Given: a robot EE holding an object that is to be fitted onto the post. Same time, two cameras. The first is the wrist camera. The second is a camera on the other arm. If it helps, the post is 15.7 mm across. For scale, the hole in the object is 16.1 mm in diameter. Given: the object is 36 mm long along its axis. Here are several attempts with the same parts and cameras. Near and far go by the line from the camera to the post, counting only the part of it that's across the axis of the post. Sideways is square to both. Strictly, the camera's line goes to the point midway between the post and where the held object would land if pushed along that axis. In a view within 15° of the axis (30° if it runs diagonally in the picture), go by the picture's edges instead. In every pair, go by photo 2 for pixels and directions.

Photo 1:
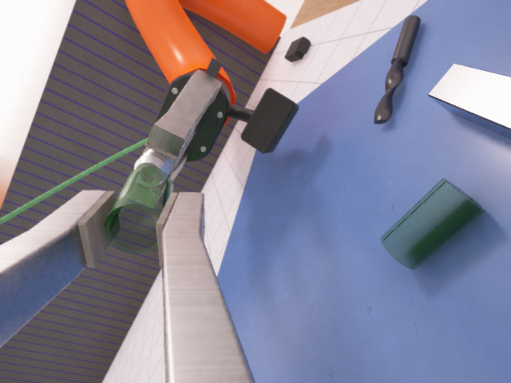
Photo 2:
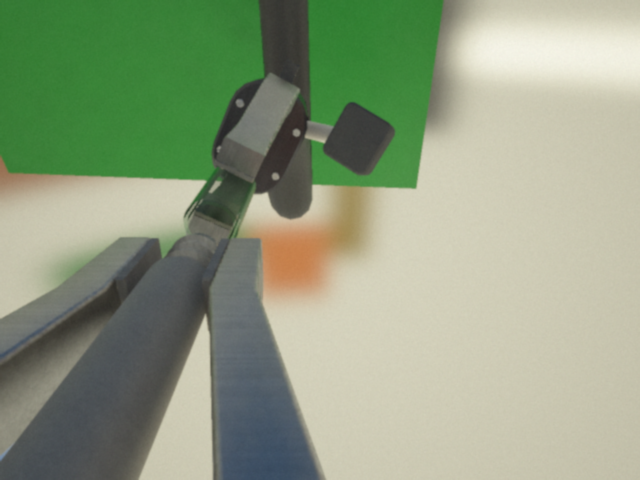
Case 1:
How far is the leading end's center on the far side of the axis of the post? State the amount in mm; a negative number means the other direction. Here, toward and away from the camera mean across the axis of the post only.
-4
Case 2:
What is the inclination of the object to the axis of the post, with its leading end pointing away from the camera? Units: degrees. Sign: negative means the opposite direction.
7
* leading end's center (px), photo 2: [210, 225]

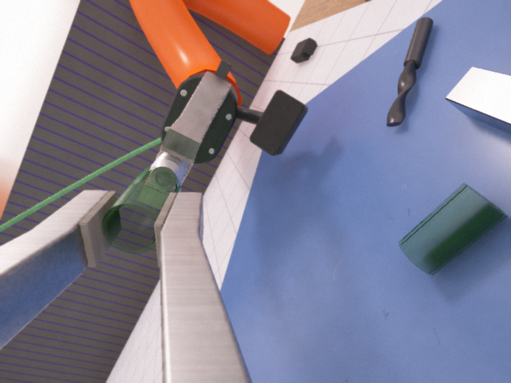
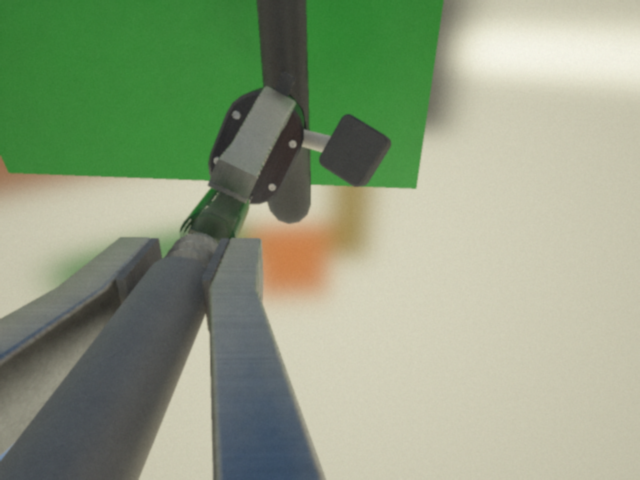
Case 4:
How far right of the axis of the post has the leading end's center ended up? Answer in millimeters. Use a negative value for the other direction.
0
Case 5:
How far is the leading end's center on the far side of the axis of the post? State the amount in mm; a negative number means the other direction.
0
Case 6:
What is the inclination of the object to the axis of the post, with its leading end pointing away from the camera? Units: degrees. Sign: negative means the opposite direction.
0
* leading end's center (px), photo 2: [207, 238]
